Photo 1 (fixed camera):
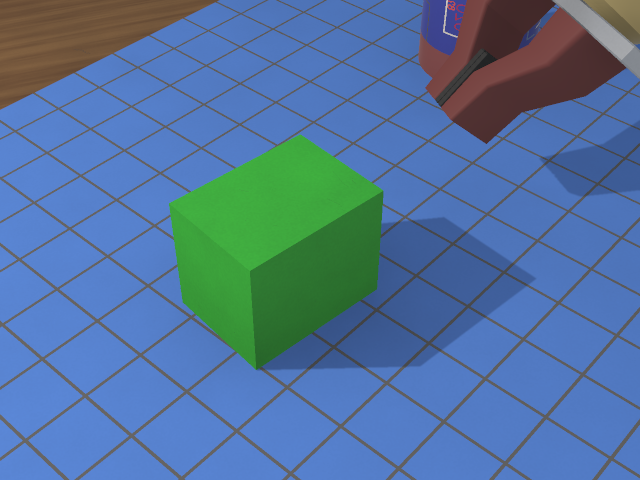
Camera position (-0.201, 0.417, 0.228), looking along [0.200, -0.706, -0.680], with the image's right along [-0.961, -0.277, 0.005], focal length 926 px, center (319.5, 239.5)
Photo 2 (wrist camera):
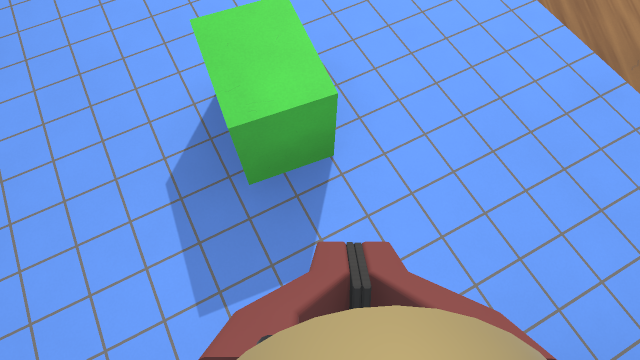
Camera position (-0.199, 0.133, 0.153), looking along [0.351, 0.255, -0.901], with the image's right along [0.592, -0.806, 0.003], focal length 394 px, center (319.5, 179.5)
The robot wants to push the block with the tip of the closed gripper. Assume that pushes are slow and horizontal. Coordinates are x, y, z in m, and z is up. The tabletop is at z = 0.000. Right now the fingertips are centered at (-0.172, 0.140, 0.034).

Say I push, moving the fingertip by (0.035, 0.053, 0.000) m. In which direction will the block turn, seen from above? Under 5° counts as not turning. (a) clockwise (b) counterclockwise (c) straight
c

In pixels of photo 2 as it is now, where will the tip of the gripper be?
(287, 110)

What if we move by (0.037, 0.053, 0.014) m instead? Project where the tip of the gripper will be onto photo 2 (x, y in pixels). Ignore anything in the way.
(288, 80)

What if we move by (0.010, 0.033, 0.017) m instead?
(281, 167)
